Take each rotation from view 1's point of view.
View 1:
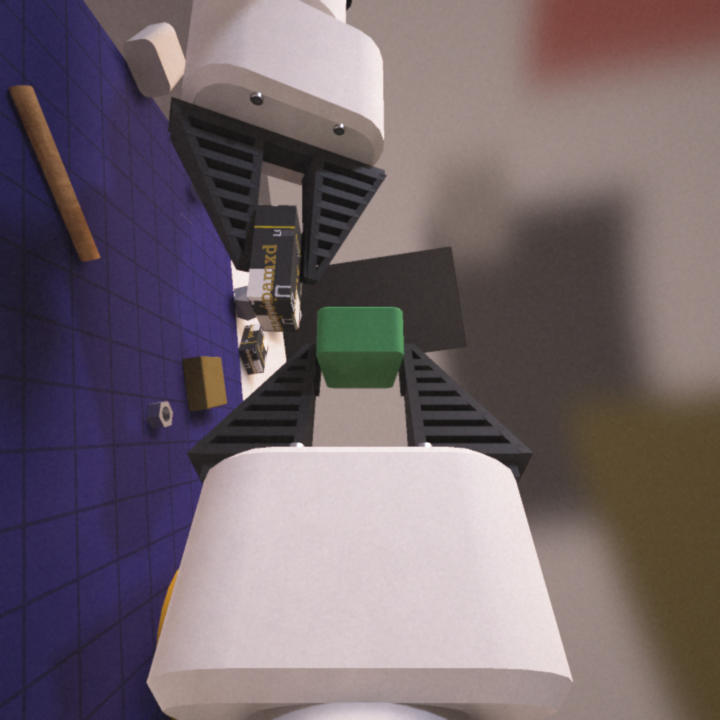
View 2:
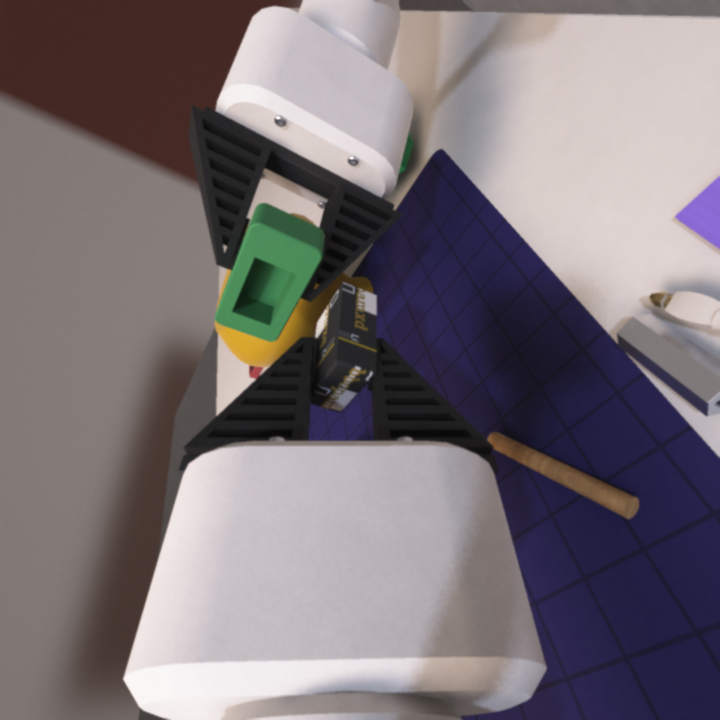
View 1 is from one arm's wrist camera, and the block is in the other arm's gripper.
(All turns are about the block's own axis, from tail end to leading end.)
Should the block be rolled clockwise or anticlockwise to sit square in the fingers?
Clockwise

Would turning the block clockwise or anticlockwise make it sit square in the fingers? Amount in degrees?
Clockwise, 25°
